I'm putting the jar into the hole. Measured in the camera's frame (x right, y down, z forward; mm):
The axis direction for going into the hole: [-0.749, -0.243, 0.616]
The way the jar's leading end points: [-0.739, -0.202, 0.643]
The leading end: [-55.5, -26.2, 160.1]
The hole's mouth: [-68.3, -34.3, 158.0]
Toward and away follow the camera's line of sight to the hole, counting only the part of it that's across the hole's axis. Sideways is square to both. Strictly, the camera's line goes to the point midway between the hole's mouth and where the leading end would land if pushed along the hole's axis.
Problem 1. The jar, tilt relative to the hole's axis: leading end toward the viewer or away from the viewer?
Away

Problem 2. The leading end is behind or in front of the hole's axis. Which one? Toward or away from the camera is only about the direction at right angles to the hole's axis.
Behind

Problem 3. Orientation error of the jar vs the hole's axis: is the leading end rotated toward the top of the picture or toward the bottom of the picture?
Down

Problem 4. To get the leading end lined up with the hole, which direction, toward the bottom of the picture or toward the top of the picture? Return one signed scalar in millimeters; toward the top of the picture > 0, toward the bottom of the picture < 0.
5
